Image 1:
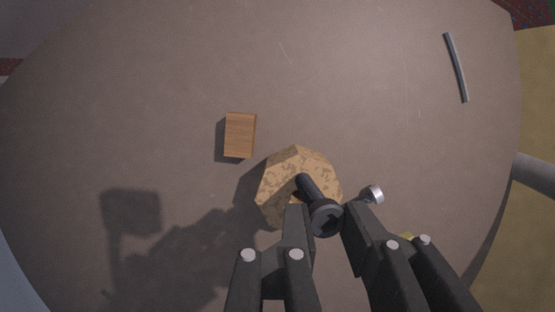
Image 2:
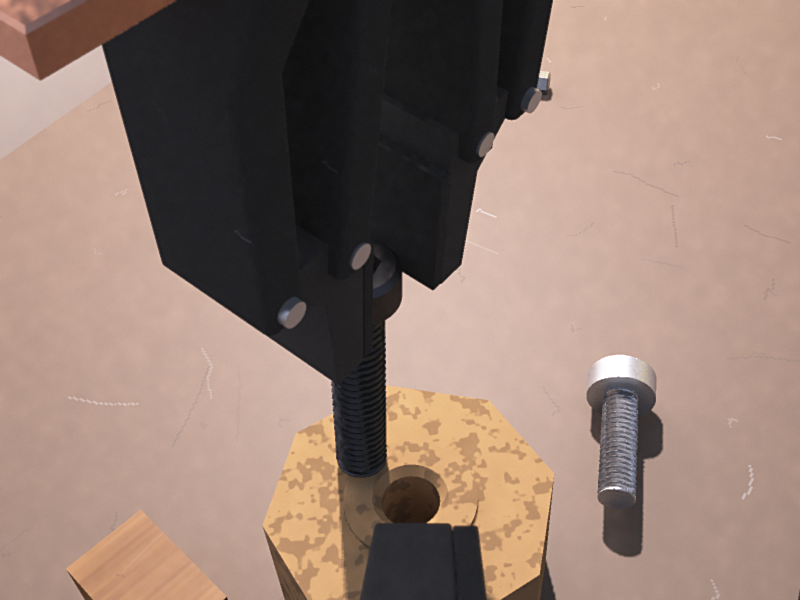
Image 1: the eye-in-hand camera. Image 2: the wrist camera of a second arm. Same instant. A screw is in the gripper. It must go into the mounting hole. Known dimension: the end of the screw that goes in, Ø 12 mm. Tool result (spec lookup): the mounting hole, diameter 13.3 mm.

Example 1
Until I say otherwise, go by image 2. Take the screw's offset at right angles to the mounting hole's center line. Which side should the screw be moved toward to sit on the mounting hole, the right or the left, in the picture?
right
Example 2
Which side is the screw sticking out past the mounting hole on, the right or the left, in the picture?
left
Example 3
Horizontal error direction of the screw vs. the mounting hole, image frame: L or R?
L
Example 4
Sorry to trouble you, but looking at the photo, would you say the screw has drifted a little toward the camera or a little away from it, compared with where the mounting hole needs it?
away
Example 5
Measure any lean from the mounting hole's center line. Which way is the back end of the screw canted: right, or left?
It's canted right.
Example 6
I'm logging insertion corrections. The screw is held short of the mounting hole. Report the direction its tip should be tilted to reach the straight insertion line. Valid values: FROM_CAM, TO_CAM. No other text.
FROM_CAM
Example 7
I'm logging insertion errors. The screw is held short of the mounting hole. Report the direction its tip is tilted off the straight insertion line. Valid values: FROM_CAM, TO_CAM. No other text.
TO_CAM
